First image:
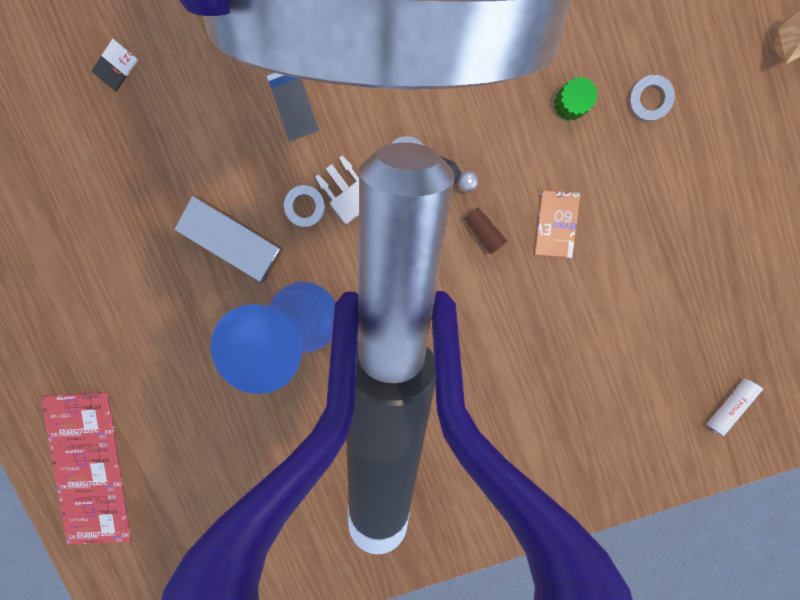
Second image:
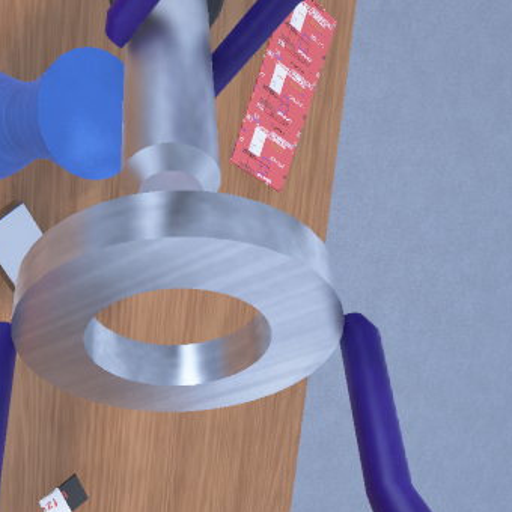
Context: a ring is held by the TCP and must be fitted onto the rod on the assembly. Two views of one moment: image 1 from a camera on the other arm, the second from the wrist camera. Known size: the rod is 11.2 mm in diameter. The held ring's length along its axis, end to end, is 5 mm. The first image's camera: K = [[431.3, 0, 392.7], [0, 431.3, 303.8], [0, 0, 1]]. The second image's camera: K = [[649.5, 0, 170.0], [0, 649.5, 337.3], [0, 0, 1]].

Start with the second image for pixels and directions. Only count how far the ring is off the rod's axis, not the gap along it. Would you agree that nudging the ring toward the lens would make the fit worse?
No
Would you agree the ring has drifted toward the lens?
No
